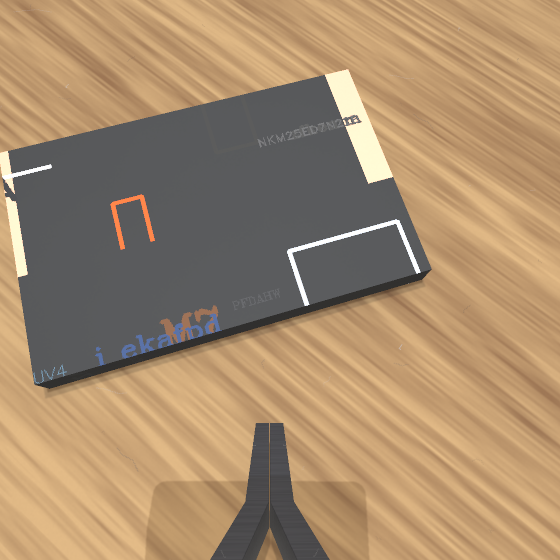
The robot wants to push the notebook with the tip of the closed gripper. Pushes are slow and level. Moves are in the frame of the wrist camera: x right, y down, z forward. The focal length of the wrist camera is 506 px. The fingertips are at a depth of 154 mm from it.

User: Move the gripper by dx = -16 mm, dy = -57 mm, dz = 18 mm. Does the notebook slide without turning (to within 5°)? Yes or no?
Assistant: Yes

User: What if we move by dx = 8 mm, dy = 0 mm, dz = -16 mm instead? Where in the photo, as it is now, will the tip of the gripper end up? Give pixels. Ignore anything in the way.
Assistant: (298, 454)

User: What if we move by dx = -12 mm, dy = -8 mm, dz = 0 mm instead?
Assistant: (228, 409)

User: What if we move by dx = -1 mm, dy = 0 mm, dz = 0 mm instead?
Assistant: (265, 435)
